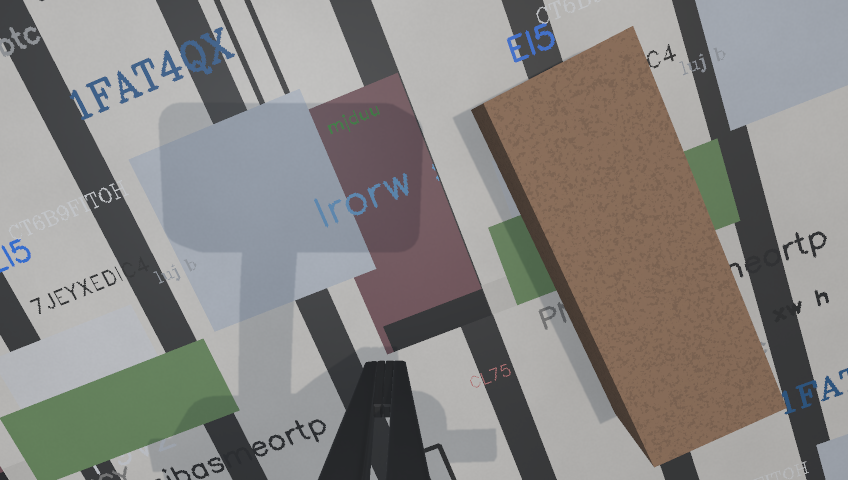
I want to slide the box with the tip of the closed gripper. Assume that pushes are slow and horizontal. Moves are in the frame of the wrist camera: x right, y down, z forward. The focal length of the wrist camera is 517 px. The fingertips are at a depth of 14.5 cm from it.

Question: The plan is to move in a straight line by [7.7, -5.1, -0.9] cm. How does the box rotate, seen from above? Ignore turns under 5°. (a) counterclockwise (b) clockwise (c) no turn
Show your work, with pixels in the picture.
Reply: The push goes from [385, 365] to [677, 180].
In the picture, it goes mostly right.
The center of mass is at [622, 253].
The push's line passes above the center of mass.
Pushing right, above the center of mass, turns it clockwise.
Answer: b
